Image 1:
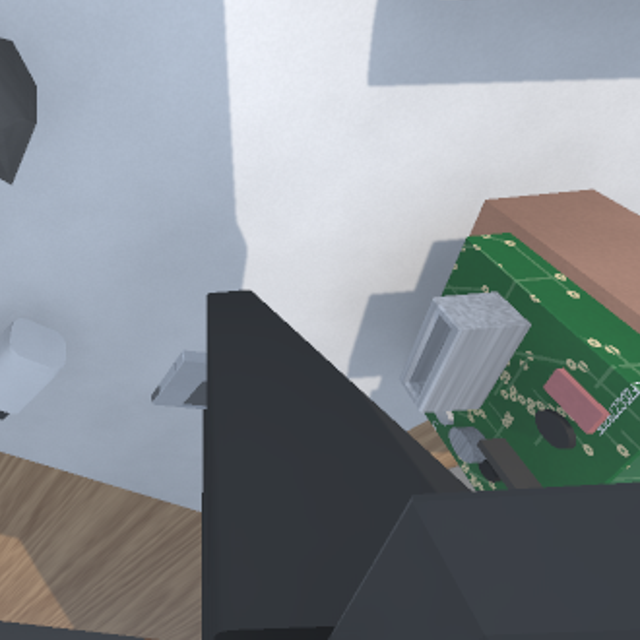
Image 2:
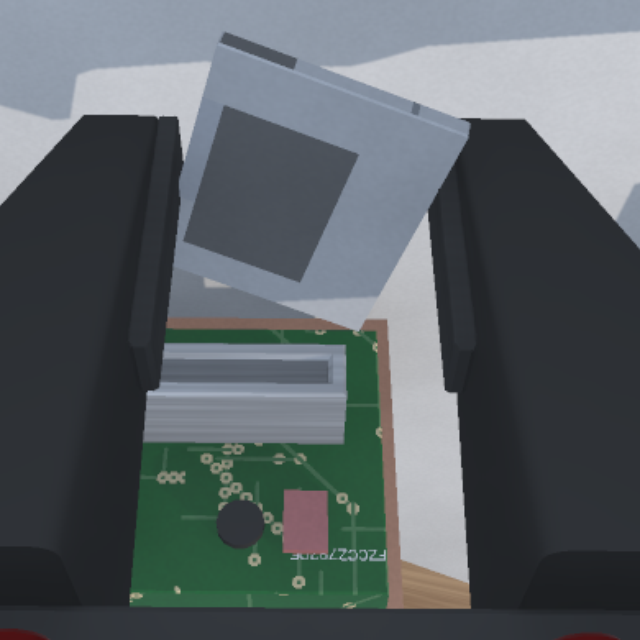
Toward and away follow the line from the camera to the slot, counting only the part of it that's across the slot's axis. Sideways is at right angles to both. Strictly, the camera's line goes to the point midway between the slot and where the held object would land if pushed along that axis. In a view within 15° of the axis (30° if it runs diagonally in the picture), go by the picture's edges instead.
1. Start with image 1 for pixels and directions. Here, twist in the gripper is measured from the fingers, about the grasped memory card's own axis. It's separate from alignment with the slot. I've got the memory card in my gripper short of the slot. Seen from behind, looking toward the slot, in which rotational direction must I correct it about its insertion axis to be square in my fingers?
Counter-clockwise

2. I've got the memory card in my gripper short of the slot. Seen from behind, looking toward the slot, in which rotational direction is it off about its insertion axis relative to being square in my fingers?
Clockwise

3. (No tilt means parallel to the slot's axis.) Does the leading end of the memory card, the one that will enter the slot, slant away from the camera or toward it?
away

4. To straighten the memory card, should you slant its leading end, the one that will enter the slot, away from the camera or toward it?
toward

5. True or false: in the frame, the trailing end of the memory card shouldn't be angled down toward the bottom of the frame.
False

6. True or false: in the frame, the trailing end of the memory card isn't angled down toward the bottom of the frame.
True

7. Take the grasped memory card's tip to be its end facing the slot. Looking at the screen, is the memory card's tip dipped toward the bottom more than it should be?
Yes

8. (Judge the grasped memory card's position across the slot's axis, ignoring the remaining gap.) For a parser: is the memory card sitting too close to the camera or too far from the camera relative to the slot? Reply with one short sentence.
It is too close to the camera.

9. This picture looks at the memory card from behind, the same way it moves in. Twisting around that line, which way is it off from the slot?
Clockwise.

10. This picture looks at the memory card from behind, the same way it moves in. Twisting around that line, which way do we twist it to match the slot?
Counterclockwise.

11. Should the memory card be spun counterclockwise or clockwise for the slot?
Counterclockwise

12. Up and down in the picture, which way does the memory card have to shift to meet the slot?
Up

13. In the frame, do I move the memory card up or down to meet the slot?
up
